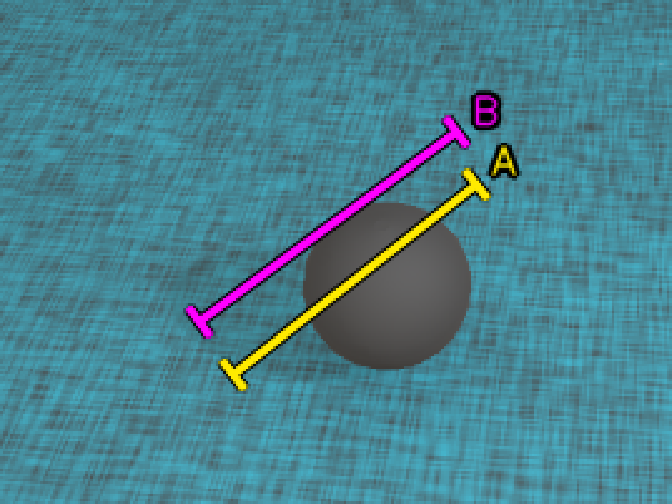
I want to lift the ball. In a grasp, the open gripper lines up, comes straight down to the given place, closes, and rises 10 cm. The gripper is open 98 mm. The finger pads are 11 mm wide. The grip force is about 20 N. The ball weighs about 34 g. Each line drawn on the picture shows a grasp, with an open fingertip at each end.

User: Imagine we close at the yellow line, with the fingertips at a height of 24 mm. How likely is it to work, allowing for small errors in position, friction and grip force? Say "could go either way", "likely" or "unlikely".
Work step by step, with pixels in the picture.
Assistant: Open fingertips: [233, 374] and [476, 184]
Way in: clear.
The fingers overlap it by 23 mm from their tips.
Width at the pads: 45 mm
Once gripped, the pads press on it about 15° from head-on.
Weight: about 34 g
Center of mass: [387, 285], 8 mm horizontally from the middle of where it's gripped
The pads can hold that.
Answer: likely
